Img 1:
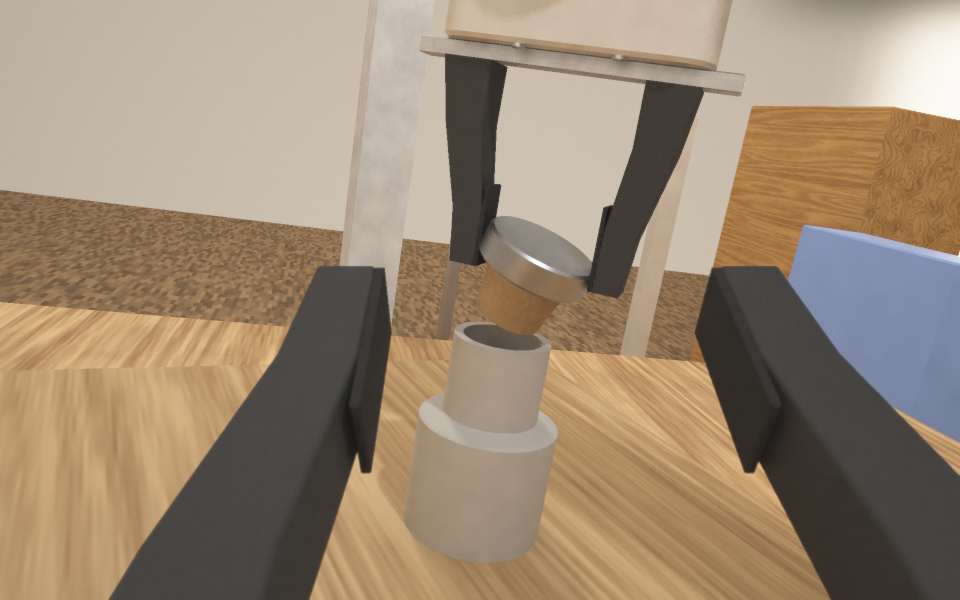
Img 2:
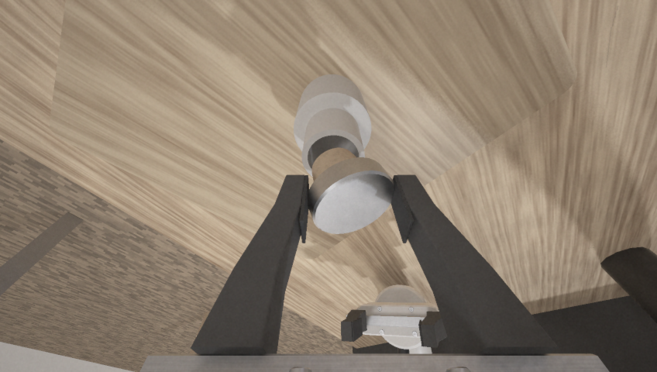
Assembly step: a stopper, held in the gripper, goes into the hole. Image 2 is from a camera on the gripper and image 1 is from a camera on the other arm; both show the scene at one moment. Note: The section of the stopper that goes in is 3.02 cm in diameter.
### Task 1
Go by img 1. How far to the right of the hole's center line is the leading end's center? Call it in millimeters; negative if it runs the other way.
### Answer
0.1
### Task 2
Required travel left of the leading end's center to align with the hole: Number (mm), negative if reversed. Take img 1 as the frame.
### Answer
0.1
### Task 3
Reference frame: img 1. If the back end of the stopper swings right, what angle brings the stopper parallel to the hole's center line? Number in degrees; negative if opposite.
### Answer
-17.0
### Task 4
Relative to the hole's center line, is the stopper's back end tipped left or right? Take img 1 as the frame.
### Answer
Right
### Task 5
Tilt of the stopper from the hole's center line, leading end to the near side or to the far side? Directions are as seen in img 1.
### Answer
Far side
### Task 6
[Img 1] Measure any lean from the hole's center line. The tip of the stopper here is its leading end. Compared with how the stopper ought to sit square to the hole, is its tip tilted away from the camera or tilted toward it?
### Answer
Away from the camera
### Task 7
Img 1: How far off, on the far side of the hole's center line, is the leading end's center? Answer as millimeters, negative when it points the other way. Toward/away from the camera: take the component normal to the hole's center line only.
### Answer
0.0
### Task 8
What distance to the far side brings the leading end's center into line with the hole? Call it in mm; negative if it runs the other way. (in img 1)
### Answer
0.0
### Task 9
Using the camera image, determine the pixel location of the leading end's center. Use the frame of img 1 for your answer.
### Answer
(506, 314)
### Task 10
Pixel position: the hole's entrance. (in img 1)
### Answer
(502, 336)
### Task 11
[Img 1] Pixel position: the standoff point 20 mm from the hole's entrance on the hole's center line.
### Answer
(511, 286)
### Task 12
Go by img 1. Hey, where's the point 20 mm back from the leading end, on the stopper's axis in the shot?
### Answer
(530, 270)
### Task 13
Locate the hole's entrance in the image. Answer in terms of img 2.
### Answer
(333, 158)
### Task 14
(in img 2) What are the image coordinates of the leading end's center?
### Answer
(333, 167)
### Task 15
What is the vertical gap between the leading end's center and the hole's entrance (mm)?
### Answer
8.8
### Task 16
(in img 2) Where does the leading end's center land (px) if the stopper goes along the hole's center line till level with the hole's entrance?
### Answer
(333, 158)
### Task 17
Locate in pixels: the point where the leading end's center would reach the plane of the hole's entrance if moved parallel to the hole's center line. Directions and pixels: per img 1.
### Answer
(503, 336)
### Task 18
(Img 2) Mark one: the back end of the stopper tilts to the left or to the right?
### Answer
right
